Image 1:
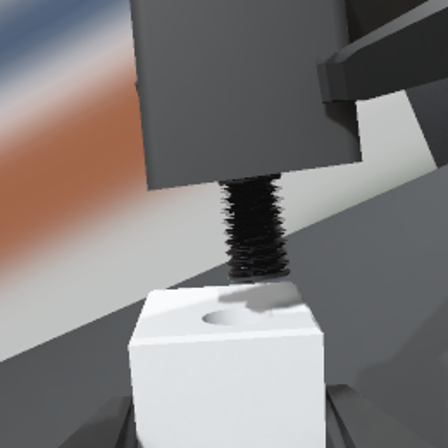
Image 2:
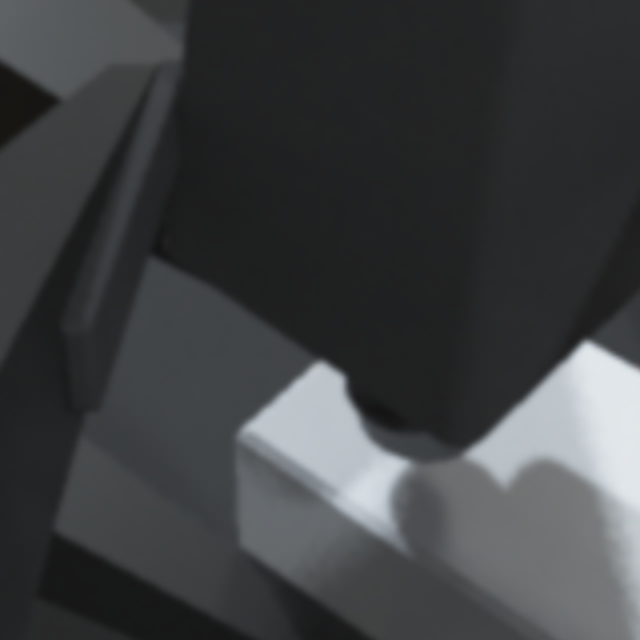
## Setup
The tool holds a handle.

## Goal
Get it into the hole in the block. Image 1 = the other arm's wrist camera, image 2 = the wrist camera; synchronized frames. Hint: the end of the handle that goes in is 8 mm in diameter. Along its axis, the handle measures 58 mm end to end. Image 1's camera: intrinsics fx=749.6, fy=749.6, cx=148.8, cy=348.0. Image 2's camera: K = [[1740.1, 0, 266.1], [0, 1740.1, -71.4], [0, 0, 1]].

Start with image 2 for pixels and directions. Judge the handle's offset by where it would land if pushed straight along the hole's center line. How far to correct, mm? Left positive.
-1.4 mm

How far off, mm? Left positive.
1.4 mm

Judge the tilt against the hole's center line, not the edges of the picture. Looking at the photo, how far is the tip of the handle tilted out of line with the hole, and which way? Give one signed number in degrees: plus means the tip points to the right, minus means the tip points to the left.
-4°

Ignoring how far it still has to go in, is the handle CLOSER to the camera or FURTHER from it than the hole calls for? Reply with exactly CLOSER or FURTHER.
CLOSER
